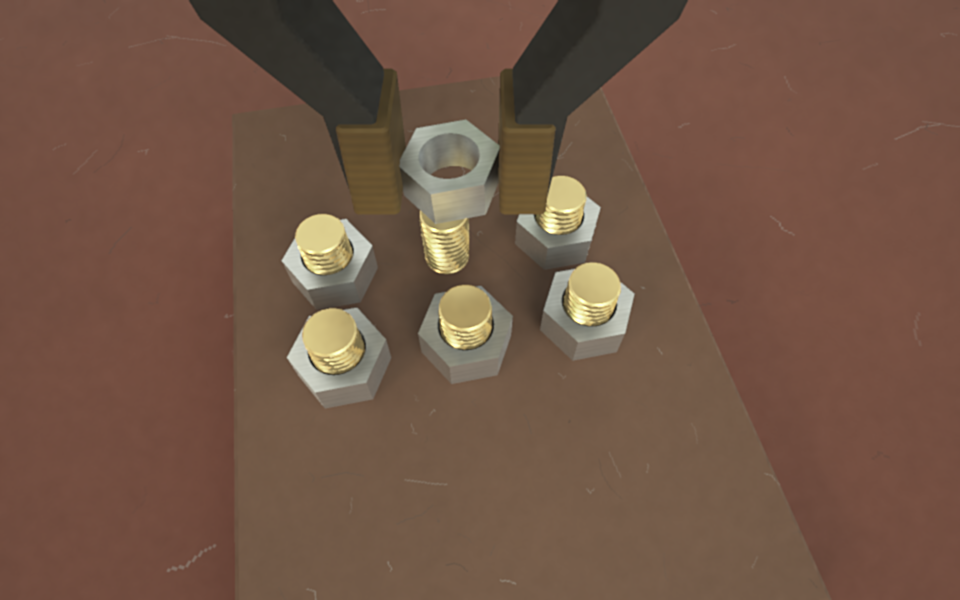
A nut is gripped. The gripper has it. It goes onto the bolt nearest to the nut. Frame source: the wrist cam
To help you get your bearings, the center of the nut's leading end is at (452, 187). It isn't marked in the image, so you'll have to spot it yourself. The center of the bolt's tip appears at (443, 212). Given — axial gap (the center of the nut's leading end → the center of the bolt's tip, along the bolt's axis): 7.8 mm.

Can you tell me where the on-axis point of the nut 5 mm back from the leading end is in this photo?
(450, 169)
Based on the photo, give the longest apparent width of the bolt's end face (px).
48 px
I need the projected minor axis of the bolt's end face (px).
38 px
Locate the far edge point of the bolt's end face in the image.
(442, 193)
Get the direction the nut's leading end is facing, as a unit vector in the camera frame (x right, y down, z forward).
[0.04, 0.51, 0.86]
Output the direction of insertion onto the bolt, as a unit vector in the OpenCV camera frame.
[0.00, 0.51, 0.86]
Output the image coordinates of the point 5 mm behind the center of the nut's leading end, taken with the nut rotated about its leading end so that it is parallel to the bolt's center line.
(451, 169)
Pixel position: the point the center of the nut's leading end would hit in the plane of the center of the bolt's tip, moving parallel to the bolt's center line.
(454, 213)
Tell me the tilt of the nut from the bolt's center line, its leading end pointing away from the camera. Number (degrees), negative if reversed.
0
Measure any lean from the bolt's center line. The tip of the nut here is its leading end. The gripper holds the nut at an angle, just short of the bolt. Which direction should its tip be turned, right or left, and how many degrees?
Left, 2 degrees
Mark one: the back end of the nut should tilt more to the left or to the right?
right
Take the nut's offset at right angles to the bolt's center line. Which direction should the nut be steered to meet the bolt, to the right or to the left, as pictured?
It should be steered to the left.
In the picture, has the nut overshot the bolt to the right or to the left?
It has overshot to the right.
